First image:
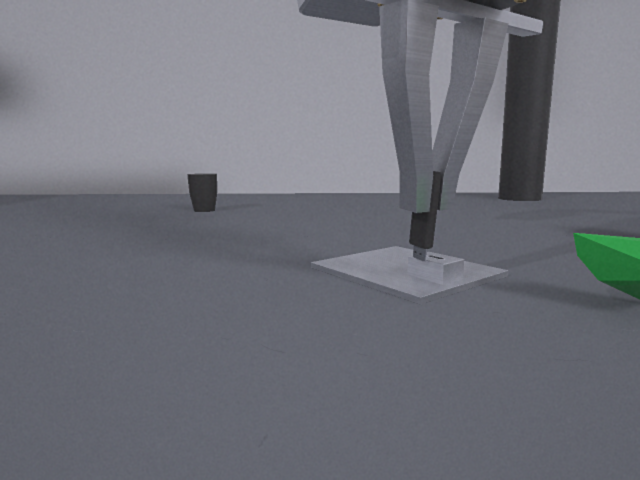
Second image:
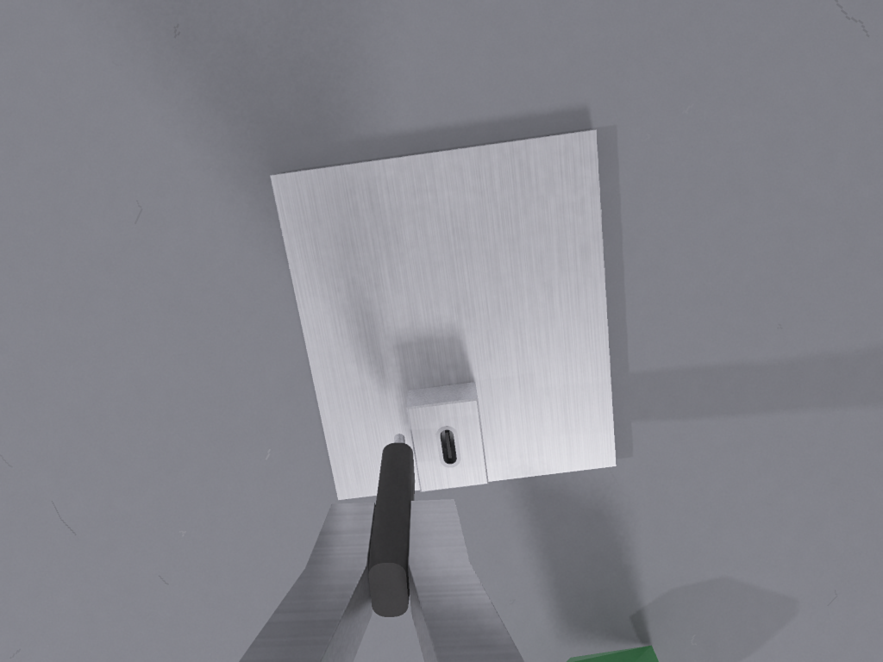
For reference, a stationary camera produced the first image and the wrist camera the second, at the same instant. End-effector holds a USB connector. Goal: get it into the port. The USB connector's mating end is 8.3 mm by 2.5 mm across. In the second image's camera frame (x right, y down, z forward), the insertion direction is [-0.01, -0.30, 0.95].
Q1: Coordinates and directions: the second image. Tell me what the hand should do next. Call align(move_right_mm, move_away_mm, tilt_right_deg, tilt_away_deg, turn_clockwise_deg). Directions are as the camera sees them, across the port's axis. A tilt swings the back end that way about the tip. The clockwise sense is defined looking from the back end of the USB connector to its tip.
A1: align(11.1, -0.6, -1, -5, -6)
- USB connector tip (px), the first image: (419, 259)
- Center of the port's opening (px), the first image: (435, 257)
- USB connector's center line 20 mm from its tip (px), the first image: (423, 219)
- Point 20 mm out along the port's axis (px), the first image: (437, 218)
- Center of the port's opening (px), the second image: (448, 447)
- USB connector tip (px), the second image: (400, 448)
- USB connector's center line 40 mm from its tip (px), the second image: (389, 577)
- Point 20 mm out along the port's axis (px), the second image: (450, 494)
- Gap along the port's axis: 0.5 mm
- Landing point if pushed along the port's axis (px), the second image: (400, 447)
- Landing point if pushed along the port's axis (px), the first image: (419, 260)
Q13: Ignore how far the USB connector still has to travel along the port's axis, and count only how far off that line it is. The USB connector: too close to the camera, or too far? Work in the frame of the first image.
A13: Too close
